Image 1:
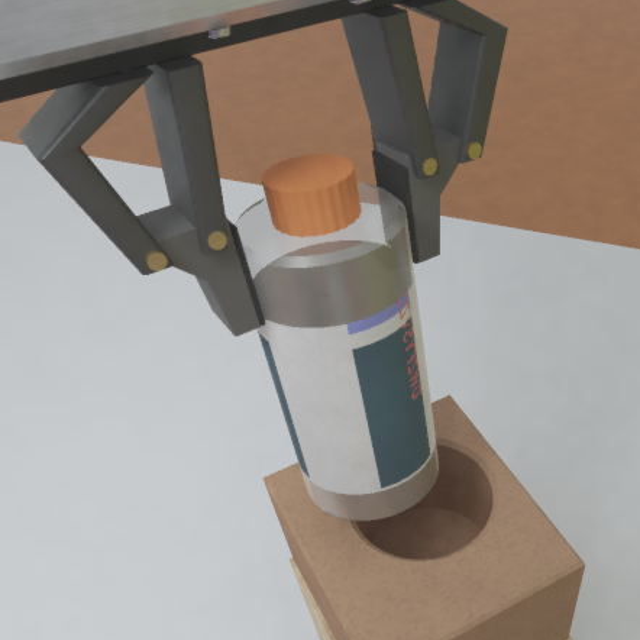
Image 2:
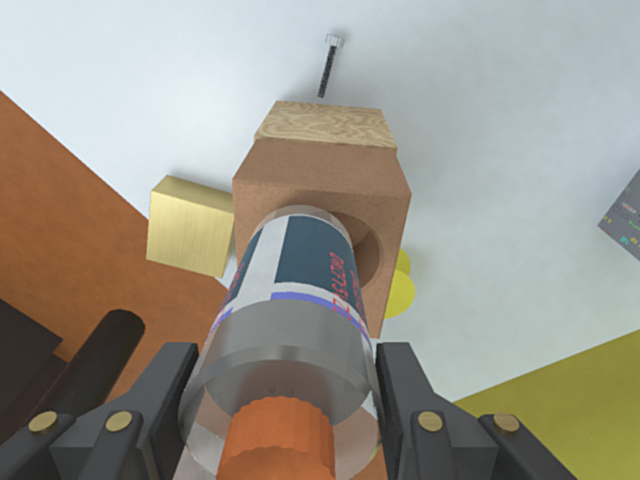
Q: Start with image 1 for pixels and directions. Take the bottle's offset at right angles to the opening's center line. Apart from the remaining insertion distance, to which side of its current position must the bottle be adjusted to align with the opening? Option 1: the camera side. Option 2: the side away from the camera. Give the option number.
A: 1
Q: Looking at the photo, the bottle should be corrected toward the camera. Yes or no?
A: Yes
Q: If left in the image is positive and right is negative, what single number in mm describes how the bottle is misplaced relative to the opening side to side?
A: +17 mm
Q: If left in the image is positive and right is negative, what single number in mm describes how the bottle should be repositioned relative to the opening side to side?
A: -17 mm
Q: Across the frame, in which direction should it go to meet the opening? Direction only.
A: right
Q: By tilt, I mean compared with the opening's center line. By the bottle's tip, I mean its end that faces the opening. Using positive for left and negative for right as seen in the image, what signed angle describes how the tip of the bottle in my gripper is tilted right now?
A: -1.8°
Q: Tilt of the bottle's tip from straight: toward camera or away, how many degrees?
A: Toward, 8.8°
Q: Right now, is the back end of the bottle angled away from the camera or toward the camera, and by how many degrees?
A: Away from the camera, 8.8 degrees
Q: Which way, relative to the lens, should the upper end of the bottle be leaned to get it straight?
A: Toward the lens
